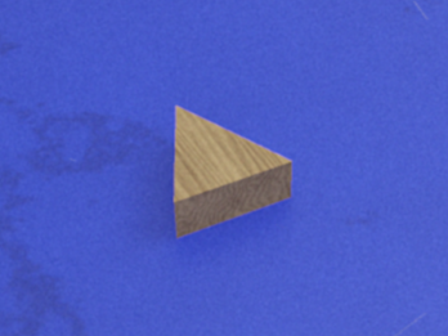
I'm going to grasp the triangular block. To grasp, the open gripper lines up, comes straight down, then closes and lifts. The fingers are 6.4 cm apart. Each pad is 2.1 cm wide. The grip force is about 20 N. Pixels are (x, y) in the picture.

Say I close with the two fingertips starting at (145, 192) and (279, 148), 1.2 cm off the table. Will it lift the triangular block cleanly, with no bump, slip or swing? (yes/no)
yes
